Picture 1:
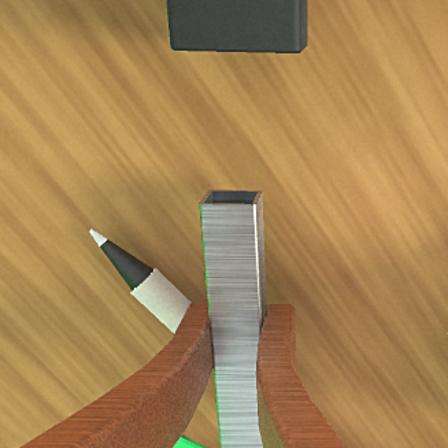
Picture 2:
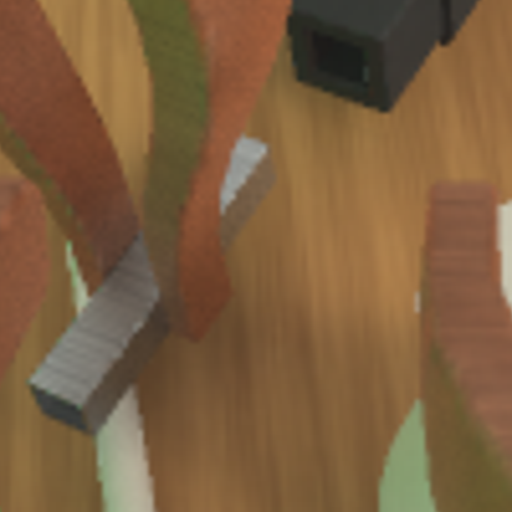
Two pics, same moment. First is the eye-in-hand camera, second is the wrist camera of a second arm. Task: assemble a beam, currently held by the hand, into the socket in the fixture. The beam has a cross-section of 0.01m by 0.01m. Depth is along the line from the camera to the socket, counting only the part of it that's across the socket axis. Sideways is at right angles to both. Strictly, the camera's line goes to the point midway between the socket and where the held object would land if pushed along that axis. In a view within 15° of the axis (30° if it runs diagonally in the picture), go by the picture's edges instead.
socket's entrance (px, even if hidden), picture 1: [244, 49]
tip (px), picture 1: [231, 197]
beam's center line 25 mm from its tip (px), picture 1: [239, 322]
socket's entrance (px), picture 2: [336, 62]
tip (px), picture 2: [247, 154]
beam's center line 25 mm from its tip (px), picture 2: [167, 264]
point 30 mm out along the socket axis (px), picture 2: [248, 184]
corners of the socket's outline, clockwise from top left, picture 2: [307, 32], [360, 51], [365, 91], [313, 72]
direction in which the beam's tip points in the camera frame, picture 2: [0.43, -0.74, 0.52]
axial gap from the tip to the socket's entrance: 24 mm
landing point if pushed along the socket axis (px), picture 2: [319, 57]
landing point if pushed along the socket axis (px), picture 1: [222, 48]
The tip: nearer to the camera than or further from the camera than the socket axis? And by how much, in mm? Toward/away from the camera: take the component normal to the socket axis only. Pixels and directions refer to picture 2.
2 mm further
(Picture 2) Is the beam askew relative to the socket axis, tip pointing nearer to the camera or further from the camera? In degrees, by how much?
0°
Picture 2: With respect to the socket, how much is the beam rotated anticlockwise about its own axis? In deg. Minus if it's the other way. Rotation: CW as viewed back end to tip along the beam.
0
